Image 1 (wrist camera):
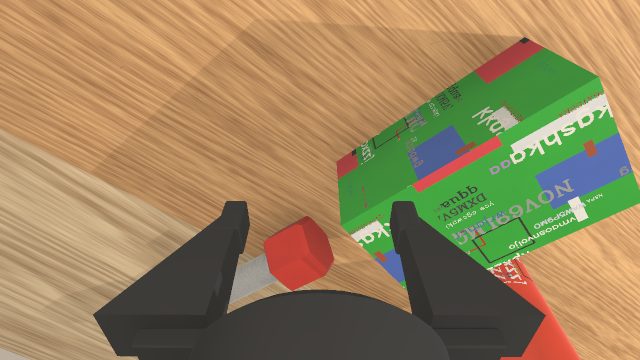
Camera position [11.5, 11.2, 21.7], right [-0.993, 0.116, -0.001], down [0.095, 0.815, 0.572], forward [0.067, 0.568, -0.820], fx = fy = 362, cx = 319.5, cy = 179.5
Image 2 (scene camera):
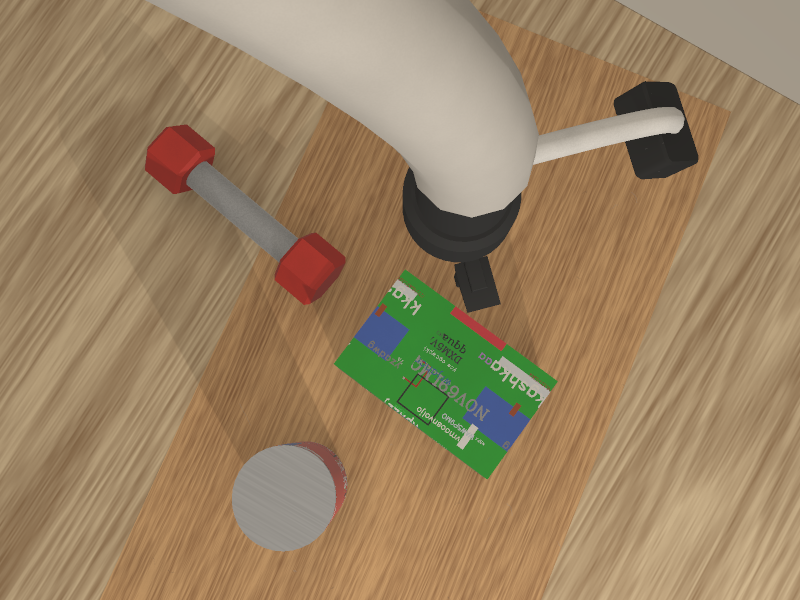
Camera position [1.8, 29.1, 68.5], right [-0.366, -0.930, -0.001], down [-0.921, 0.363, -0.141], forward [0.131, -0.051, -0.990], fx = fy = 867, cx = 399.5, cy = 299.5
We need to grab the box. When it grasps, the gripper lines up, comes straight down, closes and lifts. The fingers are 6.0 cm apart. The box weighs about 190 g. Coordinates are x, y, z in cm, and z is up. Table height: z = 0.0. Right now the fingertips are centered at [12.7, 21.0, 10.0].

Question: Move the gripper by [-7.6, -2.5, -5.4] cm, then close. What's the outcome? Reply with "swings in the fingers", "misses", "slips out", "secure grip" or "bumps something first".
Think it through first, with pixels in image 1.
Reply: Open fingertips: [407, 90] and [529, 90]
Their height above the table: 4.6 cm
Way in: a finger hits the box at [548, 121].
Answer: bumps something first
